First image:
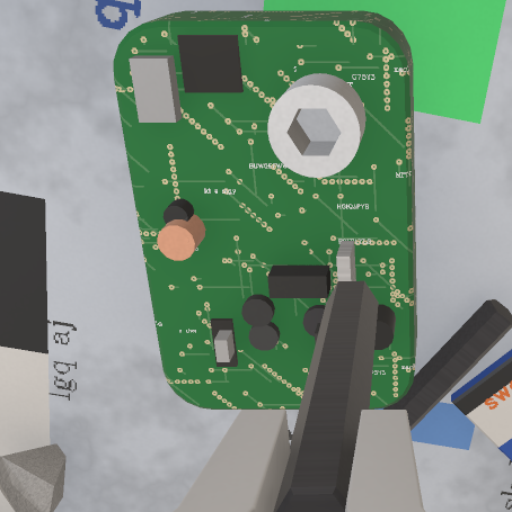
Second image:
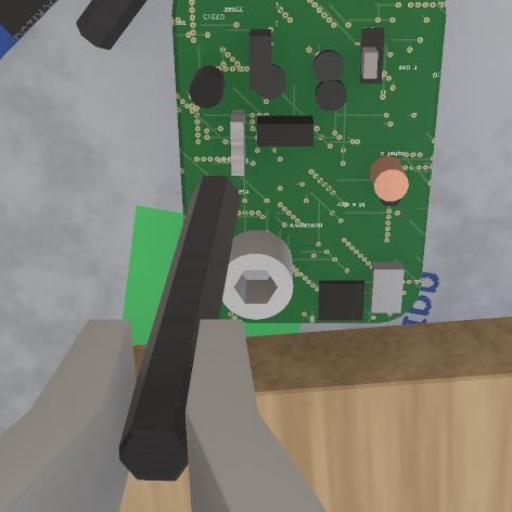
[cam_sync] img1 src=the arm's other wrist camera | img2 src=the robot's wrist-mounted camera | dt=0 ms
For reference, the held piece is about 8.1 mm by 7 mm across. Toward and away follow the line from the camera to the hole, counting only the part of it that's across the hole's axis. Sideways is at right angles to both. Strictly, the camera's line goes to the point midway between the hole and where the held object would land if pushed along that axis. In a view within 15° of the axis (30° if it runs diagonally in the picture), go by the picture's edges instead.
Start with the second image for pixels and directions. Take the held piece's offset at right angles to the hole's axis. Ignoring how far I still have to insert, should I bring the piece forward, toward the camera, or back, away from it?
I should bring it back.
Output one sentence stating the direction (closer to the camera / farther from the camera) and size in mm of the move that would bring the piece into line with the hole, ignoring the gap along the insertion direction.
Move it 23.0 mm farther from the camera.
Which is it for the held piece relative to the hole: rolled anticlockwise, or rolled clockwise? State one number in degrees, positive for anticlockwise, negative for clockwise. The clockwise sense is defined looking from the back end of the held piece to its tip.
0
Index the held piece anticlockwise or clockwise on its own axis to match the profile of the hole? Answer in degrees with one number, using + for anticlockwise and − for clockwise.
0
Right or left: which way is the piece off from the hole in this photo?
It's off to the left.
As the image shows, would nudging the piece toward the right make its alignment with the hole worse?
No
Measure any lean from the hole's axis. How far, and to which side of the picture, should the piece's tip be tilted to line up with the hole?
2° to the left
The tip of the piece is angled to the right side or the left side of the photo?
It is angled to the right side.
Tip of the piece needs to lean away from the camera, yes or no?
Yes
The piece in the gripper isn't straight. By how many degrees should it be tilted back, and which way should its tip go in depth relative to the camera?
4°, tip away from the camera
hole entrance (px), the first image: (314, 132)
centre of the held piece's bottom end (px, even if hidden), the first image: (352, 301)
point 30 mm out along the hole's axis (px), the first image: (281, 187)
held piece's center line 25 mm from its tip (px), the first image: (341, 366)
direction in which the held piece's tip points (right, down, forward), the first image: [-0.04, -0.38, 0.92]
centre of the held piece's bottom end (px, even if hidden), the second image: (216, 194)
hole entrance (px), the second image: (255, 287)
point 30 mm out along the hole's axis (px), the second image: (251, 378)
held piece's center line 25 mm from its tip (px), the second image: (197, 273)
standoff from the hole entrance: 11.3 mm
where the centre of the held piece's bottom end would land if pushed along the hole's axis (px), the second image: (221, 170)
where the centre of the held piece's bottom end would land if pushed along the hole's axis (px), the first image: (358, 274)
